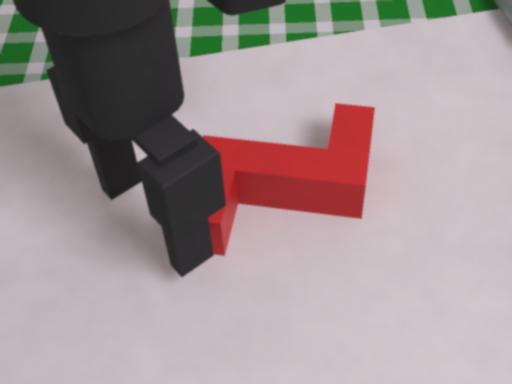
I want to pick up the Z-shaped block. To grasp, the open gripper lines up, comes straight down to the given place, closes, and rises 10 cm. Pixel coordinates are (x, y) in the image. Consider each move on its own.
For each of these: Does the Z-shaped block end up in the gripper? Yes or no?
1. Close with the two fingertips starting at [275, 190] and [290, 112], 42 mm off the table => No
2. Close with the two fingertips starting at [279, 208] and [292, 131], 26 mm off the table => Yes
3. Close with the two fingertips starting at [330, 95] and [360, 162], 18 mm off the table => No
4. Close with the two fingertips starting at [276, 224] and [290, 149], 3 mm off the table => Yes
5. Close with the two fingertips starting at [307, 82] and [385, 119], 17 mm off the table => No
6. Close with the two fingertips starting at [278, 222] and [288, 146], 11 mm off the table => Yes
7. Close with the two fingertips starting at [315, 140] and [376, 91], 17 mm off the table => No
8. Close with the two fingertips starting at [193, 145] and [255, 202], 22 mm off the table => Yes
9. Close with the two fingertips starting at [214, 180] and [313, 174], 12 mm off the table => No
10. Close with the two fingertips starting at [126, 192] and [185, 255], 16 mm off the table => No
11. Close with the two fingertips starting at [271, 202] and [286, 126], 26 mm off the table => Yes
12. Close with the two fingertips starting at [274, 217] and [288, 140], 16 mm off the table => Yes
